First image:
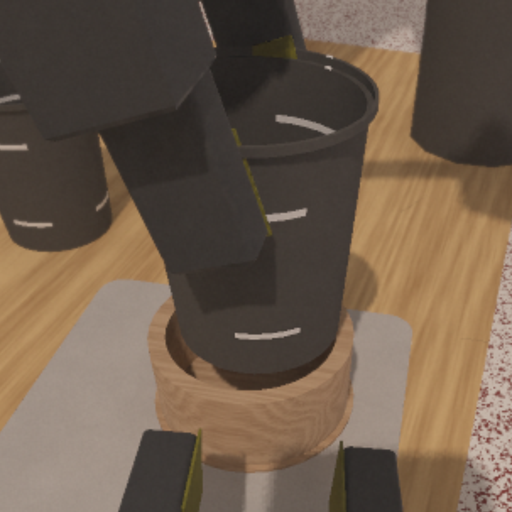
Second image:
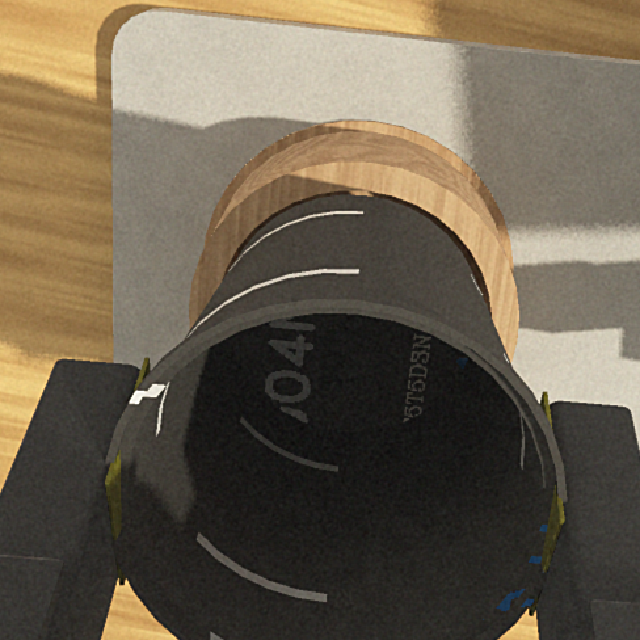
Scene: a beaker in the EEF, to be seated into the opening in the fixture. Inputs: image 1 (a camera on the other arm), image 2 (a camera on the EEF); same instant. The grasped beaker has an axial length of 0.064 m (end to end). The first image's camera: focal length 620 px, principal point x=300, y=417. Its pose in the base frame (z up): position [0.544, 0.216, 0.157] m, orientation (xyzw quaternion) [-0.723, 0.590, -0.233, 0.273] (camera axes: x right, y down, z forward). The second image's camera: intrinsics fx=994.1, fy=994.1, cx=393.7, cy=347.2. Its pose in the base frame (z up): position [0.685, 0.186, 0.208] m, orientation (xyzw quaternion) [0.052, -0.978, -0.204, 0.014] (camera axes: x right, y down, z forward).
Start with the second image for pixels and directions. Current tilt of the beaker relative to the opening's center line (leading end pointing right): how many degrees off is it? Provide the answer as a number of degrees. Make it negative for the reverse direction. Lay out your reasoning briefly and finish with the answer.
Leading end at x=352, y=320
50 mm back along its center line: x=340, y=458
If it were straight, that would be at x=340, y=458
The difference has a component of 0.0 px right
At about 7.34 px/mm, that's 0.0 / 7.34 = 0.0 mm
Its rear end leans asin(0.0 / 50) = 0° that way
Answer: 0
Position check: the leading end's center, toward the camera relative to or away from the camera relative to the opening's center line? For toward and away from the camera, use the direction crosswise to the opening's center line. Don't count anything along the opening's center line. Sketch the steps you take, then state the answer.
The second image: leading end at x=352, y=320, opening at x=354, y=325
The first image: leading end at x=259, y=318, opening at x=251, y=329
Let g be the gap along the axis, d the offset away from the second image's camera, and s the offset to the right in the second image
s ≈ -0.4 mm
In the second image it looks -0.8 mm out along the axis: 0.38 g + 0.92 d = -0.8
In the first image it looks 3.1 mm out along the axis: 0.77 g + 0.17 d - 0.62 s = 3.1
Solving: g = 4.3 mm, d = -2.6 mm
Answer: toward
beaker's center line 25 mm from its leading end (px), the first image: x=256, y=244
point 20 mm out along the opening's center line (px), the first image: x=248, y=273
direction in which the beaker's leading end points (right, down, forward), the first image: [-0.01, 0.67, 0.74]
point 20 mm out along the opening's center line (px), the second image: x=350, y=369
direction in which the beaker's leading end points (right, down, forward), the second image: [-0.01, -0.40, 0.92]
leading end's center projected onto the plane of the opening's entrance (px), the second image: x=353, y=311
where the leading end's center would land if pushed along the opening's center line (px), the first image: x=260, y=329
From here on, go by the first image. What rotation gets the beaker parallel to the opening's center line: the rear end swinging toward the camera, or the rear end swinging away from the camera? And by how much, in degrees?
0 degrees
